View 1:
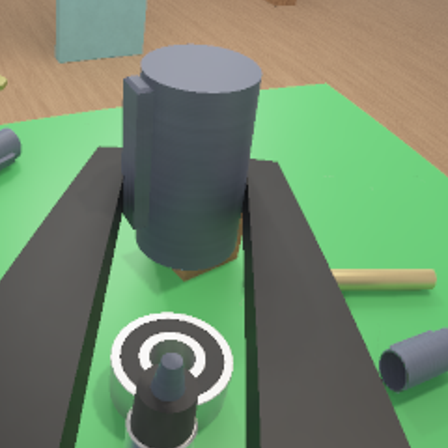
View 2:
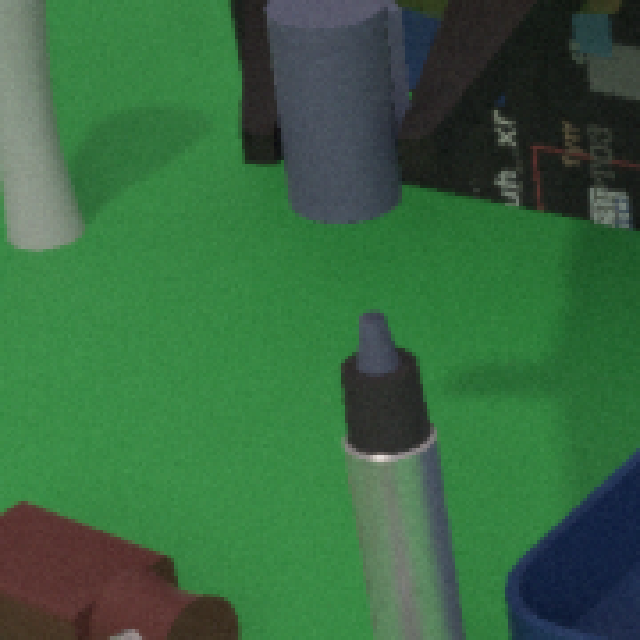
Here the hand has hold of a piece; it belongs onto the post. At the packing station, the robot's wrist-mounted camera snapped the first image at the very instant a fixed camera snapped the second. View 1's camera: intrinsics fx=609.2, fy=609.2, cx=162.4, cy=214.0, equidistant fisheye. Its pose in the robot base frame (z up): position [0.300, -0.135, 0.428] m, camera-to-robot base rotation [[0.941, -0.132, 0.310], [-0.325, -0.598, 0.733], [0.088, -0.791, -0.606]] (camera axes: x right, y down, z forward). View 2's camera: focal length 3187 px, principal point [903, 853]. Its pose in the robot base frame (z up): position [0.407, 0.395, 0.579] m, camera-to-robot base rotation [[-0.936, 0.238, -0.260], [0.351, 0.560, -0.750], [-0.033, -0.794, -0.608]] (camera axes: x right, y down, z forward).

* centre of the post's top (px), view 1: [172, 360]
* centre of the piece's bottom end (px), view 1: [185, 237]
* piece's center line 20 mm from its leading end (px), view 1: [195, 135]
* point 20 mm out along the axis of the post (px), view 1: [184, 285]
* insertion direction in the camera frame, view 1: [-0.09, 0.79, 0.61]
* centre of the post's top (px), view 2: [371, 317]
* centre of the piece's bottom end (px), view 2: [345, 200]
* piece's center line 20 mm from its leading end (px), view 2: [332, 78]
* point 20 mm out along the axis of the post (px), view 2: [354, 203]
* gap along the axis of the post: 24.2 mm
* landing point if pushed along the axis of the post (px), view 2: [367, 339]
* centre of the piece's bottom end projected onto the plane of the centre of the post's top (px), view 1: [171, 331]
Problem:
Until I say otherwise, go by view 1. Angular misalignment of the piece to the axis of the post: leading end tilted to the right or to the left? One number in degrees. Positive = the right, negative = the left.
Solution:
2
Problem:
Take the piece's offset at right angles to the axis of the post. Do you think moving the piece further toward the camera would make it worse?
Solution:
No
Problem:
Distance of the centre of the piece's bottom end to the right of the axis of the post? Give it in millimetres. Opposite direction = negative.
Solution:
-1.0
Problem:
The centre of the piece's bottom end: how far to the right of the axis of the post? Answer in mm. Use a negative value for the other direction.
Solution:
-1.0
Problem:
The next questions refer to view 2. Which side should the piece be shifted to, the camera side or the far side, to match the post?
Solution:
The far side, 7.3 mm.
